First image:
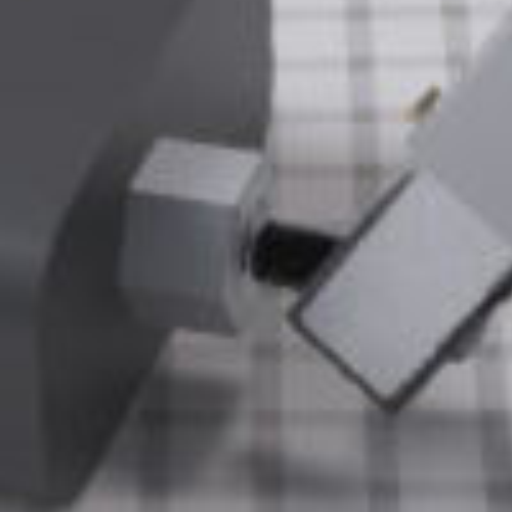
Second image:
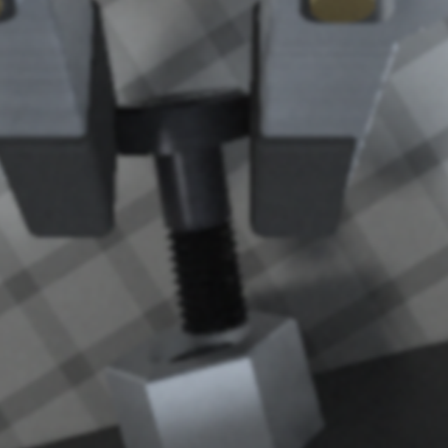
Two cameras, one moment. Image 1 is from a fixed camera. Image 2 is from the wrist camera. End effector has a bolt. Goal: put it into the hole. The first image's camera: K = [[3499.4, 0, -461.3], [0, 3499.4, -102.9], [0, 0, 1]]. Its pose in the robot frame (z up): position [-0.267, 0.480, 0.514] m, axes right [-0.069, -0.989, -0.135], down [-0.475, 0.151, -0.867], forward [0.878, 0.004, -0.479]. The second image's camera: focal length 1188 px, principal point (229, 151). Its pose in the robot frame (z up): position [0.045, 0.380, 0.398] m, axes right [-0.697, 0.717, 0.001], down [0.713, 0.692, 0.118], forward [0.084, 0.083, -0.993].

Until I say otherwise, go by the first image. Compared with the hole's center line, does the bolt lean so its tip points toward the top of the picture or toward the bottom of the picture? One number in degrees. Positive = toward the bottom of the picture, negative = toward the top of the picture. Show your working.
Tip at (262, 250)
10 mm back along its center line: (342, 269)
If it were straight, that would be at (345, 264)
The difference has a component of 5.1 px toward the bottom of the picture
At about 8.56 px/mm, that's 5.1 / 8.56 = 0.6 mm
Its back end leans asin(0.6 / 10) = 3° that way, so its tip points toward the top of the picture
Answer: -3
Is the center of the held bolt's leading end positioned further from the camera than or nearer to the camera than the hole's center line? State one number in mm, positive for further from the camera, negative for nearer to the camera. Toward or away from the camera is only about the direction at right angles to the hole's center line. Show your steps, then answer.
The first image: tip at (262, 250), hole at (255, 247)
The second image: tip at (215, 326), hole at (198, 342)
Let g be the gap along the axis, d the offset away from the first image's camera, and s the offset downward in the first image
s ≈ 0.2 mm
In the first image it looks 0.9 mm out along the axis: 0.97 g + 0.26 d = 0.9
In the second image it looks 2.3 mm across the axis (right is positive): -0.74 d + 0.67 s = 2.3
Solving: g = 1.7 mm, d = -2.9 mm
Answer: -2.9
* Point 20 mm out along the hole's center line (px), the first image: (422, 274)
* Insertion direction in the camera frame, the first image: [-0.88, -0.11, 0.45]
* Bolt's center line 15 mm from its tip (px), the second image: (194, 195)
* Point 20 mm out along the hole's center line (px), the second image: (151, 173)
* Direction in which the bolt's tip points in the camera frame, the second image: [0.15, 0.98, 0.12]
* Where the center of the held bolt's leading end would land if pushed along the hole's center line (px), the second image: (219, 340)
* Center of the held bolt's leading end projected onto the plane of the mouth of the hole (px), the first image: (248, 248)
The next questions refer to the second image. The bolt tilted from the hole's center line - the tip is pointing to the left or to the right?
Left
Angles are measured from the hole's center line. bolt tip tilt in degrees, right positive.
-6
